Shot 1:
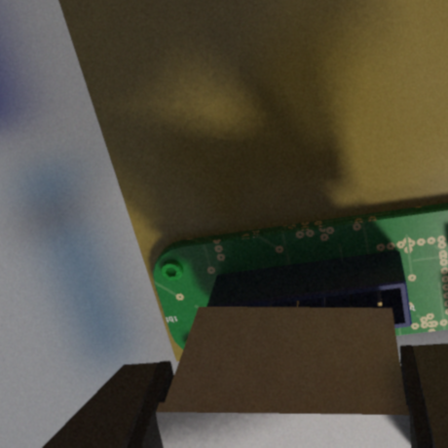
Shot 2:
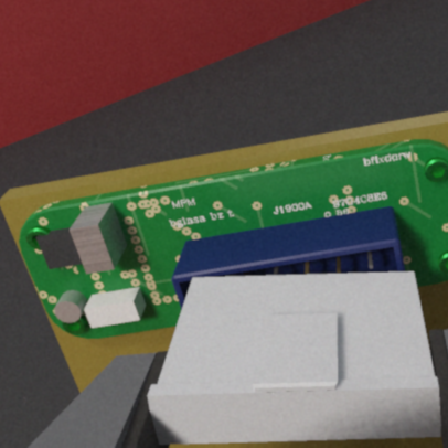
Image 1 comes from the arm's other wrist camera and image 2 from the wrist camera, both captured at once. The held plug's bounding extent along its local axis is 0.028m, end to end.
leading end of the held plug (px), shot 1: (295, 323)
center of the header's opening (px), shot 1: (308, 317)
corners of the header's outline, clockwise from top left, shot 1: (212, 311), (400, 287), (405, 323), (221, 345)
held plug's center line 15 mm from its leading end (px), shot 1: (290, 376)
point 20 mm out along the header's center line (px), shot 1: (304, 389)
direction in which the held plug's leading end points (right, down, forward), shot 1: [0.02, -0.37, 0.93]
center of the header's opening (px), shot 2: (290, 285)
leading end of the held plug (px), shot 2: (304, 293)
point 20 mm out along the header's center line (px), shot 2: (282, 363)
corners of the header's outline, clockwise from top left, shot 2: (178, 282), (393, 246), (400, 287), (191, 321)
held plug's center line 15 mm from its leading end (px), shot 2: (300, 352)
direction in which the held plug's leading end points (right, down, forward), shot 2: [-0.01, -0.37, 0.93]
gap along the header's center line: 2.3 mm
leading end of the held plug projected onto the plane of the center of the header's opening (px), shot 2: (304, 285)
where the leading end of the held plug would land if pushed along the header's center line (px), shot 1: (296, 316)
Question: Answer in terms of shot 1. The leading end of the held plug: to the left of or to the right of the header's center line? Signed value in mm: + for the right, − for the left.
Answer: -2.7
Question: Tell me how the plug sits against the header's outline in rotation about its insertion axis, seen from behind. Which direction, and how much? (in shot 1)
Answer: Clockwise, 9 degrees
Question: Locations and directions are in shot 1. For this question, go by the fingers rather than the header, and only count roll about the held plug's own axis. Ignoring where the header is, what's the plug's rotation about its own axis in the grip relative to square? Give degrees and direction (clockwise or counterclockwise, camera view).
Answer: 5° clockwise
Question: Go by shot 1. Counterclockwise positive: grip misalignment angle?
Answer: -5°
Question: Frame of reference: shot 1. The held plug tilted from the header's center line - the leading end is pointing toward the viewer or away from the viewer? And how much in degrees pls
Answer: 0°
